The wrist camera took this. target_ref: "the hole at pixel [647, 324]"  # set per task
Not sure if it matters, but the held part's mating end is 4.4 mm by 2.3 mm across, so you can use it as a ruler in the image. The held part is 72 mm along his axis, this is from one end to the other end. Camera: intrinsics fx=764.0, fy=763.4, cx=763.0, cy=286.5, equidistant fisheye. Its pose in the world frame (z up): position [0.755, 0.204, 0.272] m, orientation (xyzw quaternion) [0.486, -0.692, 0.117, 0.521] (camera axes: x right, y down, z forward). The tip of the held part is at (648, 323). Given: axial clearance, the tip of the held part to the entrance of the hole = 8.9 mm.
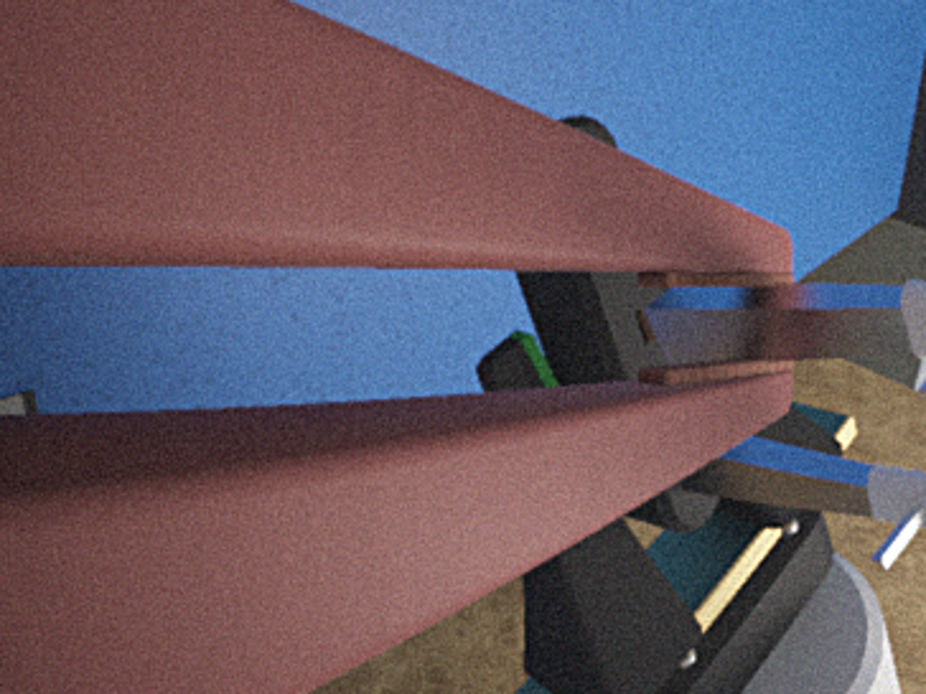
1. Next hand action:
Swing the held part's back end 2° down in the image, pivoting on its tip. Roll it 5° clockwise, as seen from its back end. Shift the held part 7.7 mm away from the camera. Then slide it straight in.

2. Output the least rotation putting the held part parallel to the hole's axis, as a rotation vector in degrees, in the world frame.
[0, -2, 0]

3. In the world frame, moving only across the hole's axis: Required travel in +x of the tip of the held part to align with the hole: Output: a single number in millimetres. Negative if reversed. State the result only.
-4.0

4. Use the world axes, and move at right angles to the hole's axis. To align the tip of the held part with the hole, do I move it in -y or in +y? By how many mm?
6.3 mm -y

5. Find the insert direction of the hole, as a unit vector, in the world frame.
[-0.40, 0.00, -0.92]
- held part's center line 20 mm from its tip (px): (773, 322)
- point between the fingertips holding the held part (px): (780, 321)
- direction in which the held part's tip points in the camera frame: [-0.76, 0.04, 0.65]
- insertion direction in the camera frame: [-0.77, 0.00, 0.64]
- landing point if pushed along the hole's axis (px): (604, 321)
